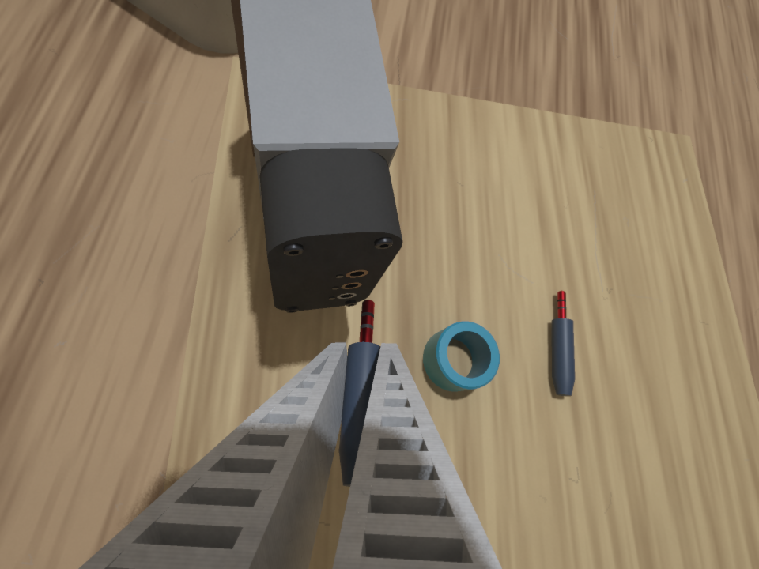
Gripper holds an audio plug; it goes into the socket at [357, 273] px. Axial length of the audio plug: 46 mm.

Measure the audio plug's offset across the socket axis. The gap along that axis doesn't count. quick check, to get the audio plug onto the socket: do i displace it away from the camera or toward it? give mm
toward the camera, 5 mm

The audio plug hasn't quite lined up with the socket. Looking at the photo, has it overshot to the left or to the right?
It has overshot to the right.

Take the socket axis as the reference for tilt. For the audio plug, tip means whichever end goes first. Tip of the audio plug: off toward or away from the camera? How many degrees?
Away, 16°

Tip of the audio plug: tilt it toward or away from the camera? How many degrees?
Toward, 16°

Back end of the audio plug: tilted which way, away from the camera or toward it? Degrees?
Toward the camera, 16°

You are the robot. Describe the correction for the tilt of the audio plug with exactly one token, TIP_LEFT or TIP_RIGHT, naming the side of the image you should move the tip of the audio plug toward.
TIP_LEFT

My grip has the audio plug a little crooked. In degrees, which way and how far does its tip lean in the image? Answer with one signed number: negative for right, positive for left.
-11°

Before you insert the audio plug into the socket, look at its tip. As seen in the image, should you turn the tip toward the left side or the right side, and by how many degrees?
The left side, 11 degrees
